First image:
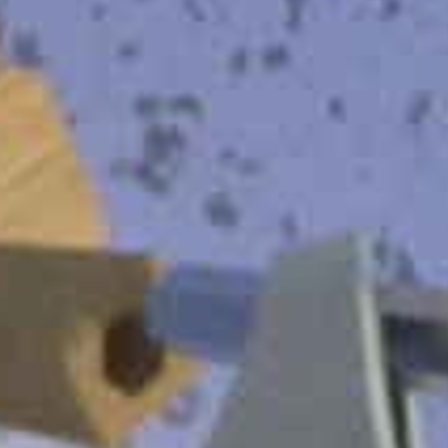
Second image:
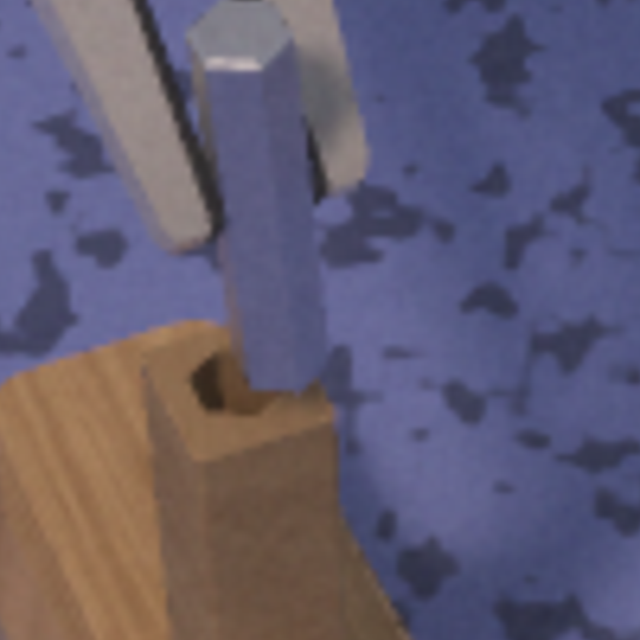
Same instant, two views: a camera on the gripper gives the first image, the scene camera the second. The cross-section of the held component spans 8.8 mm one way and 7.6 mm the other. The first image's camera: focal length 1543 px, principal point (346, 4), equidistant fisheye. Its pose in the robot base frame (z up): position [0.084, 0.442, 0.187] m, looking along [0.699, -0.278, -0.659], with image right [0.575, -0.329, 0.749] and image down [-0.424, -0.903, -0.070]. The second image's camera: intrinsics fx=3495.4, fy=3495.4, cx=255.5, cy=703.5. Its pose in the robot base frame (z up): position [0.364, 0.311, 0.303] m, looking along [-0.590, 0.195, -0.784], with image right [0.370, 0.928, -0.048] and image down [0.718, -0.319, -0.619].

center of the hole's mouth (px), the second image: (237, 381)
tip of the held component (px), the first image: (172, 308)
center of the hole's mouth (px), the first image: (133, 352)
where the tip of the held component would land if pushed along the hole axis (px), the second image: (283, 394)
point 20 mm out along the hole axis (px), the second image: (224, 218)
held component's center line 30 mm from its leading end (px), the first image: (441, 341)
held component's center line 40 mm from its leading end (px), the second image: (240, 33)
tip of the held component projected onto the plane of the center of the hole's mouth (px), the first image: (141, 305)
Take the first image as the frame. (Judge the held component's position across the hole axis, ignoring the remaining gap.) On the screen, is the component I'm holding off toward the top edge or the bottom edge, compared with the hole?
top
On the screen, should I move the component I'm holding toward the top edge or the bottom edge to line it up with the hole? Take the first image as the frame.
bottom
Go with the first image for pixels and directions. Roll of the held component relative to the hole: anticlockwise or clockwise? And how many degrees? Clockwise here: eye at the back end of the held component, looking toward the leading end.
clockwise, 1°
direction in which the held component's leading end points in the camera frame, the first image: [-0.79, 0.03, 0.61]
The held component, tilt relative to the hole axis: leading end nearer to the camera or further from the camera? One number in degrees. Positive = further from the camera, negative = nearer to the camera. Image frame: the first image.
-4
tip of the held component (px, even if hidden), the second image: (281, 360)
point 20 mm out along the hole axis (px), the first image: (286, 372)
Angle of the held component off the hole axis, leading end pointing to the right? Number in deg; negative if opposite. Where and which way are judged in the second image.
2
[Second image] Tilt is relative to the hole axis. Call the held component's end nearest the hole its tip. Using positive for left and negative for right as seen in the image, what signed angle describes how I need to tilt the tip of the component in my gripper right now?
2°
